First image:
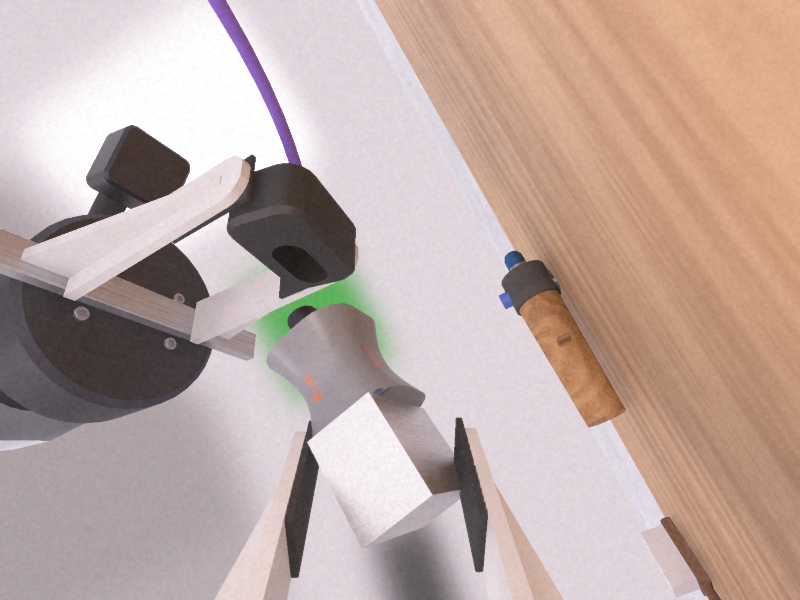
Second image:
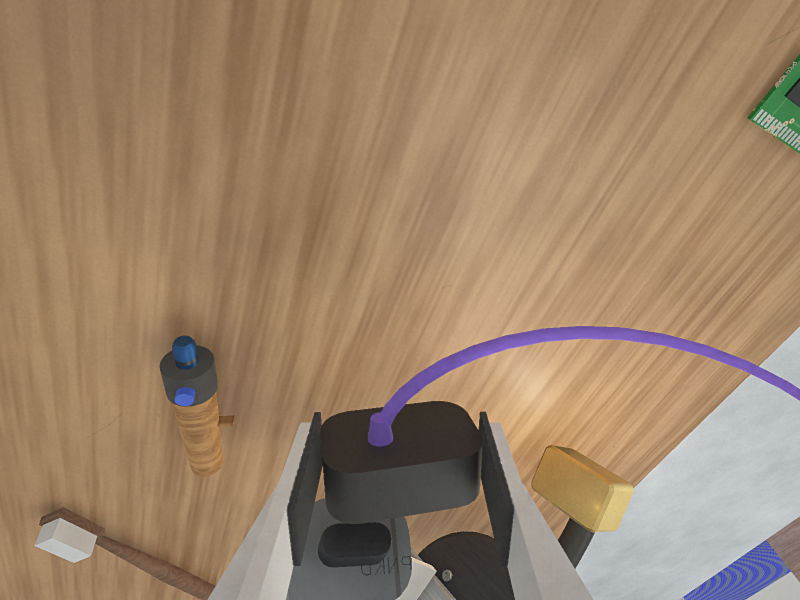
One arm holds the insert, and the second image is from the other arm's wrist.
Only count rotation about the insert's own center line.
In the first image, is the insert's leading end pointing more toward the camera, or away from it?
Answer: away

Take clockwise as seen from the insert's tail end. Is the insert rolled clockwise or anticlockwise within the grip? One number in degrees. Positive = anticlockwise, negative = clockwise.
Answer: +28

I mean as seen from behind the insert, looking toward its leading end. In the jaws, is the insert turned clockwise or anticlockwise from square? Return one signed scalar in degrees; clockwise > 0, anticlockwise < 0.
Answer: -28

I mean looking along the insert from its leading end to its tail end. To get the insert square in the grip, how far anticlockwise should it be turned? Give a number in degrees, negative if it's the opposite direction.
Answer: +28
